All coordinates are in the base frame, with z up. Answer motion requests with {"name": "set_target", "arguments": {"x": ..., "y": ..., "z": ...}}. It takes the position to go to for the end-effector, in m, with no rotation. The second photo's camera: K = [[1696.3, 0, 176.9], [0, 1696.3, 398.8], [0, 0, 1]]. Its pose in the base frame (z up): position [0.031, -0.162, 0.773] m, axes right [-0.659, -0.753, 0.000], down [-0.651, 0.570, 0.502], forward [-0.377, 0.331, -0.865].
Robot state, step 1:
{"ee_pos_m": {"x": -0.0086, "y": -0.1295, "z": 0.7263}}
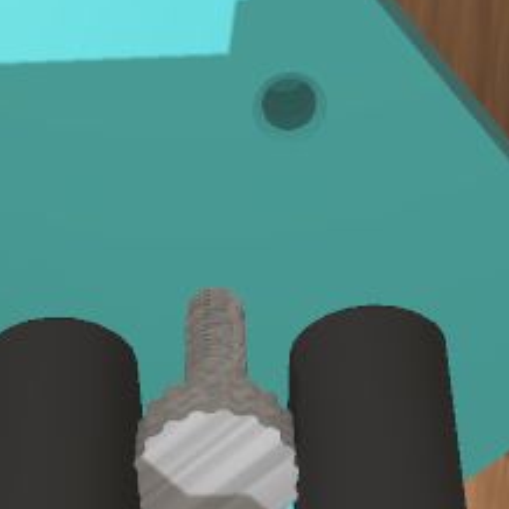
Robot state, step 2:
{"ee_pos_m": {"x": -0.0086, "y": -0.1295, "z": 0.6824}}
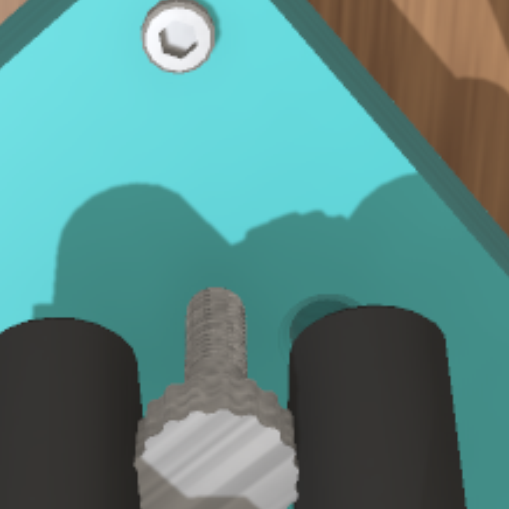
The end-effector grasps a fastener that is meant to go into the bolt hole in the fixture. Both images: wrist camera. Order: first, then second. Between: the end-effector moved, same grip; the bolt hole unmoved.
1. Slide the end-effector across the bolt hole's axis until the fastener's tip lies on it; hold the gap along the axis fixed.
{"name": "set_target", "arguments": {"x": -0.0151, "y": -0.1338, "z": 0.6824}}
